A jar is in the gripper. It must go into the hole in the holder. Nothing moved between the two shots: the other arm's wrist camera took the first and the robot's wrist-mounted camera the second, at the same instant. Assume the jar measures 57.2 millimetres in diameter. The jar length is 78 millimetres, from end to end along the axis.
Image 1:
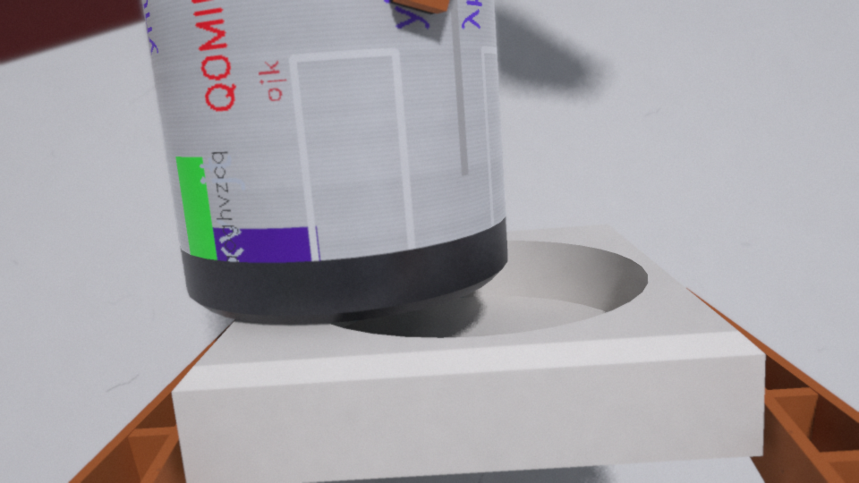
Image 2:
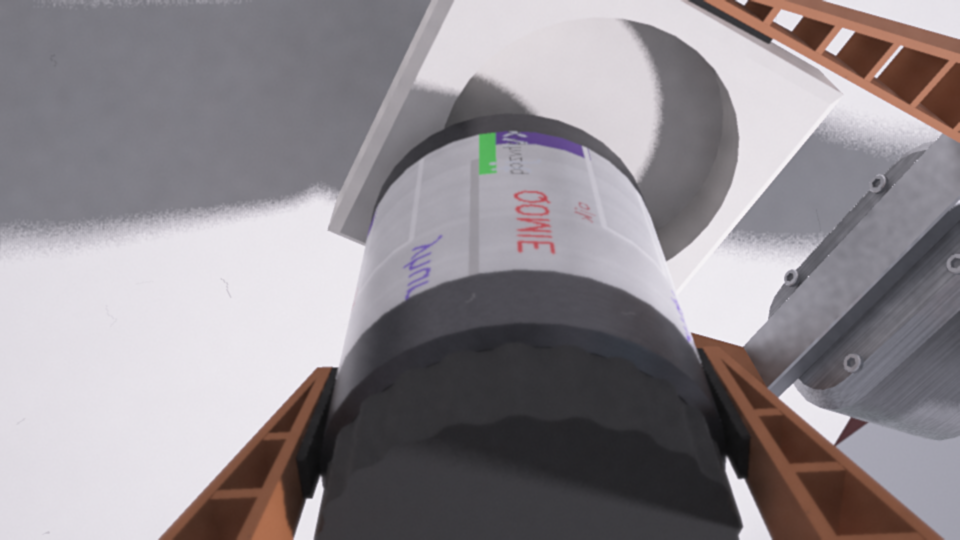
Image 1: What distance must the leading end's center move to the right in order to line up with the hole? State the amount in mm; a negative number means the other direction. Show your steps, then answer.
Leading end at (352,275), hole at (470,278)
Gap along the axis ≈ 0.3 mm
Pushed straight in, it lands at (352,277)
Its miss has a component of 118.0 px to the left
Scale that way ≈ 5.61 px/mm
Offset = 118.0 / 5.61 = 21.0 mm
Answer: 21.0
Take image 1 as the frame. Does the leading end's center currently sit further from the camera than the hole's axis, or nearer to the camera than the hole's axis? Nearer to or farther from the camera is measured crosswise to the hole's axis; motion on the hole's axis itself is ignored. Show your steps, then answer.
Image 1: leading end at (352,275), hole at (470,278)
Image 2: leading end at (508,237), hole at (587,166)
Let g be the gap along the axis, d the offset away from image 1's camera, and s the offset to the right in image 1
s ≈ -21.1 mm
In image 1 it looks 1.8 mm out along the axis: 0.96 g + 0.26 d + 0.02 s = 1.8
In image 2 it looks -19.3 mm across the axis (right is positive): -0.76 d + 0.65 s = -19.3
Solving: g = 0.3 mm, d = 7.3 mm
Answer: further
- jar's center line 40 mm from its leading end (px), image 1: (328,50)
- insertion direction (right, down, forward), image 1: [0.08, 0.97, 0.21]
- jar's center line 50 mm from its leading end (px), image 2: (518,408)
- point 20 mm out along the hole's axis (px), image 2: (600,219)
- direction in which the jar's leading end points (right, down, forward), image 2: [0.00, -0.57, 0.82]
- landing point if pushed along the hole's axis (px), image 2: (508,236)
